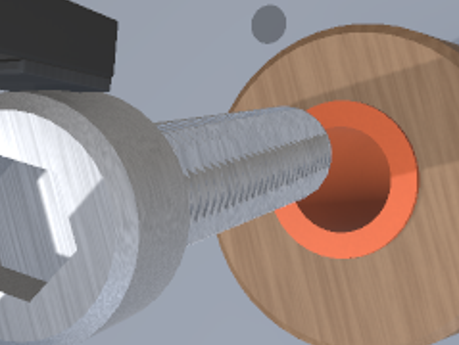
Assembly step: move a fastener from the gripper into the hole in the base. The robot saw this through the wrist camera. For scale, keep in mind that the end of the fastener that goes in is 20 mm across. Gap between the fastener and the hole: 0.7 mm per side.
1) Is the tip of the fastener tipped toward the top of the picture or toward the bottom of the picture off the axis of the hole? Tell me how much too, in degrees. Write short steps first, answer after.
Tip at (286, 153)
50 mm back along its center line: (200, 176)
If it were straight, that would be at (159, 148)
The difference has a component of 26.8 px toward the bottom of the picture
At about 6.0 px/mm, that's 26.8 / 6.0 = 4.5 mm
Its tail end leans asin(4.5 / 50) = 5° that way, so its tip points toward the top of the picture
=> up, 5 degrees

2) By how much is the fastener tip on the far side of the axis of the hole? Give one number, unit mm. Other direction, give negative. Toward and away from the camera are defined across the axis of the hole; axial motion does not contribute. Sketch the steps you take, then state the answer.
Tip at (286, 153), hole at (339, 179)
Gap along the axis ≈ 1.7 mm
Pushed straight in, it lands at (289, 153)
Its miss has a component of 50.2 px to the far side
Scale that way ≈ 4.56 px/mm
Offset = 50.2 / 4.56 = 11.0 mm
=> +11.0

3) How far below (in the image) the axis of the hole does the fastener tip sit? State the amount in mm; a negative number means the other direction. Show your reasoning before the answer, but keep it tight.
Tip at (286, 153), hole at (339, 179)
Gap along the axis ≈ 1.7 mm
Pushed straight in, it lands at (289, 153)
Its miss has a component of 25.7 px toward the top of the picture
Scale that way ≈ 4.9 px/mm
Offset = 25.7 / 4.9 = 5.2 mm
=> -5.2

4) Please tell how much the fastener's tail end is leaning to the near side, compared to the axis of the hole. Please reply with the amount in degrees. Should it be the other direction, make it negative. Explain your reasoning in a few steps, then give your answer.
Tip at (286, 153)
50 mm back along its center line: (200, 176)
If it were straight, that would be at (159, 148)
The difference has a component of 38.5 px to the near side
At about 5.2 px/mm, that's 38.5 / 5.2 = 7.4 mm
Its tail end leans asin(7.4 / 50) = 9° that way, so its tip points to the far side
=> +9

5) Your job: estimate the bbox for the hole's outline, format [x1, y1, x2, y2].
[291, 126, 390, 232]

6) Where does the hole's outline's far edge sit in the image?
(291, 178)

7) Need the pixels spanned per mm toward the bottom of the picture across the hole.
5.0

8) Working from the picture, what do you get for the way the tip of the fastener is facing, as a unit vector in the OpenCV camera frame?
[0.41, -0.09, 0.91]

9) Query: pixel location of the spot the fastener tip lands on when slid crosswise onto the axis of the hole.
(336, 179)
